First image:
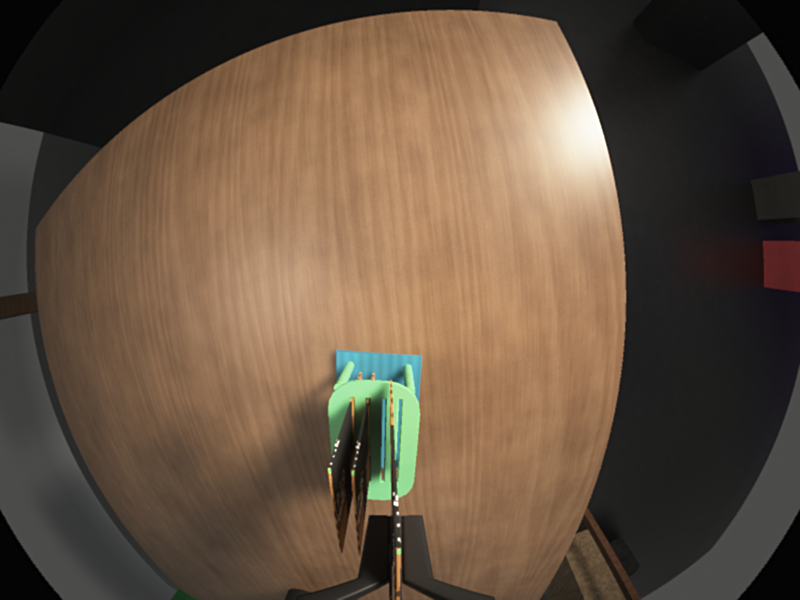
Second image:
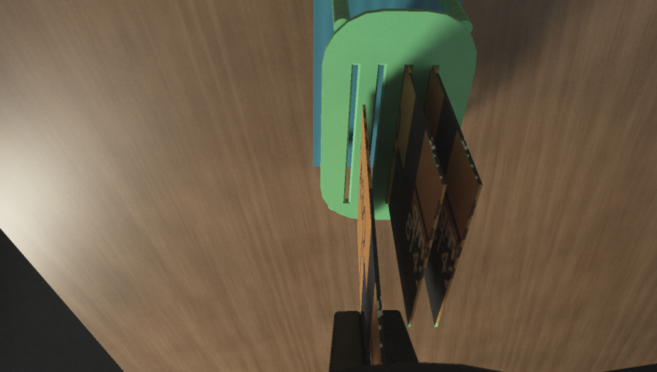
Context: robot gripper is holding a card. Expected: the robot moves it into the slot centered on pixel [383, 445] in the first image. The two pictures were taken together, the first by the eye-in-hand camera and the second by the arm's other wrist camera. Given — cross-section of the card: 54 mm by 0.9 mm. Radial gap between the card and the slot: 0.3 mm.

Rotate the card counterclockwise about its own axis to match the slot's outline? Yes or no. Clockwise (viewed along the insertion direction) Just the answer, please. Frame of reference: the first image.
no
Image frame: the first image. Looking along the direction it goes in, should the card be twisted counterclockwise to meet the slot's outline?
No.
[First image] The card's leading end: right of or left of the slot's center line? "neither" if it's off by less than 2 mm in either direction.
right
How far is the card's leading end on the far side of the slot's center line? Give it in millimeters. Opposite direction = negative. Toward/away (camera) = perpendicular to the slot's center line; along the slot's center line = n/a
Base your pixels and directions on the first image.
-11
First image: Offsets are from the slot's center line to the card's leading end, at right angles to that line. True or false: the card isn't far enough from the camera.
True
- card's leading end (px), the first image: [391, 429]
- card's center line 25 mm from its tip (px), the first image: [392, 461]
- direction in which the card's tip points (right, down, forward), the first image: [-0.04, -0.12, 0.99]
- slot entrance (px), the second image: [374, 142]
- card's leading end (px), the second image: [360, 172]
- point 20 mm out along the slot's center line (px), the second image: [380, 182]
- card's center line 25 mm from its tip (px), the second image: [363, 226]
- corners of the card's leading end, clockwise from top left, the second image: [362, 108], [365, 108], [359, 224], [357, 224]
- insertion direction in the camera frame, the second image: [-0.02, -0.66, 0.75]
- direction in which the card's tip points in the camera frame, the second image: [0.02, -0.66, 0.75]
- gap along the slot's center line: 2 mm
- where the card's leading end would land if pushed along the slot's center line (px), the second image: [360, 168]
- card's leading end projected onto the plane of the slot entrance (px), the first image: [391, 427]
